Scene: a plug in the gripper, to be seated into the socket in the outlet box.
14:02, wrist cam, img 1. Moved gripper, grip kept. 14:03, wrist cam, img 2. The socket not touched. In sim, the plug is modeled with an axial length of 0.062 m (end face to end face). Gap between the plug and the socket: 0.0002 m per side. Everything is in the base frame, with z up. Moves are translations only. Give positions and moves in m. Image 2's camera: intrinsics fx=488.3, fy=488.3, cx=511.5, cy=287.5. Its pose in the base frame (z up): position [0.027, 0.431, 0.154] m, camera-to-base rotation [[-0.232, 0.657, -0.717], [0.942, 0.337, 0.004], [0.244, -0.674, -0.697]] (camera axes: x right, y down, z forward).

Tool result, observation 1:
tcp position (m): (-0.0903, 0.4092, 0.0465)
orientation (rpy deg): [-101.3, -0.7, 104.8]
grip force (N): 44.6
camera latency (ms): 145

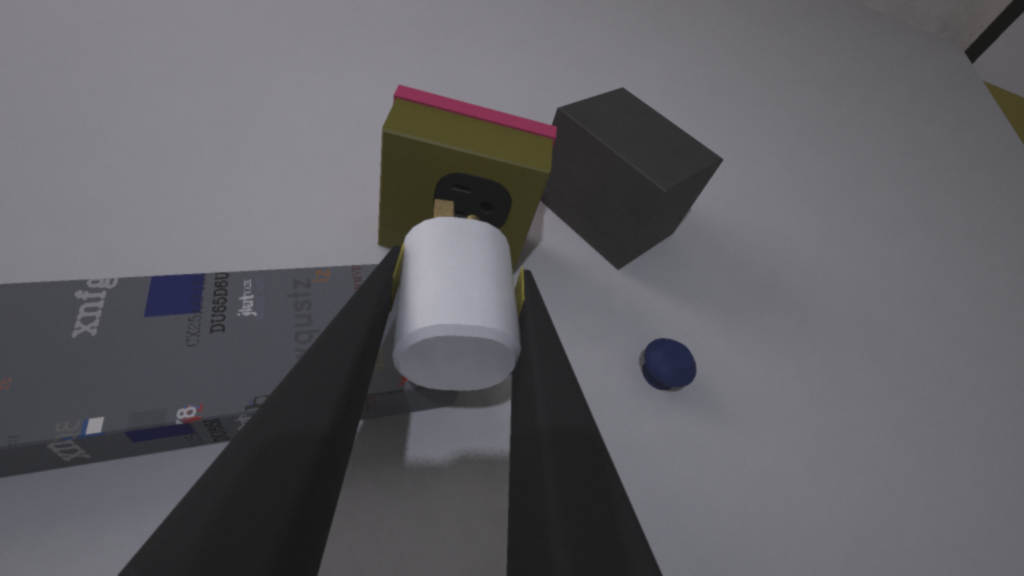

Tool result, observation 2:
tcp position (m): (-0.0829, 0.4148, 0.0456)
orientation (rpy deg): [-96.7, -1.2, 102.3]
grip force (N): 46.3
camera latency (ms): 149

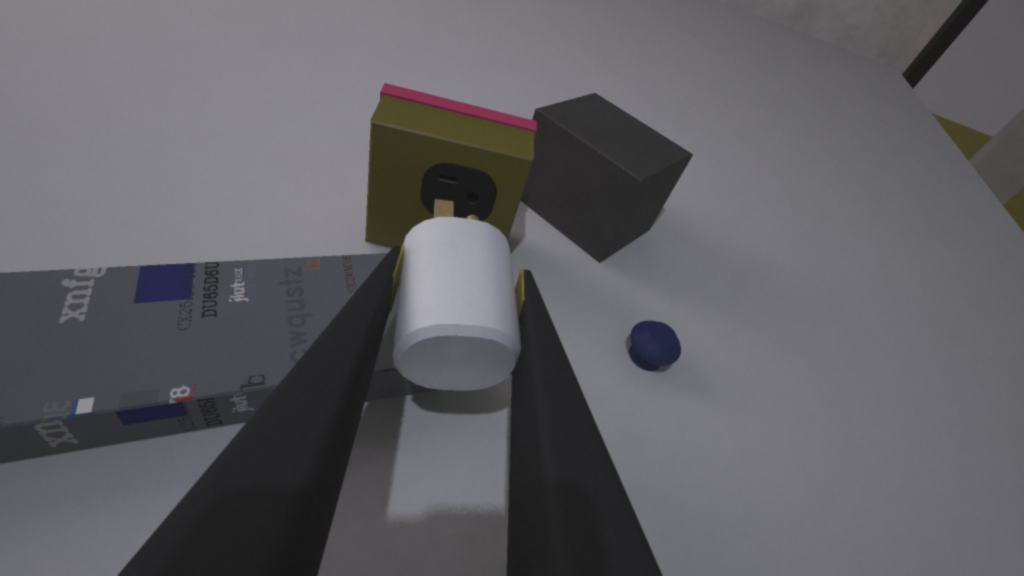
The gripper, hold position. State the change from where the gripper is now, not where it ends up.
(0.0000, 0.0000, 0.0000)
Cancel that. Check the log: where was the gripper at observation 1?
(-0.0903, 0.4092, 0.0465)
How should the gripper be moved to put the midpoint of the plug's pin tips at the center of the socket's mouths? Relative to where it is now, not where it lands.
(-0.0240, -0.0056, -0.0080)
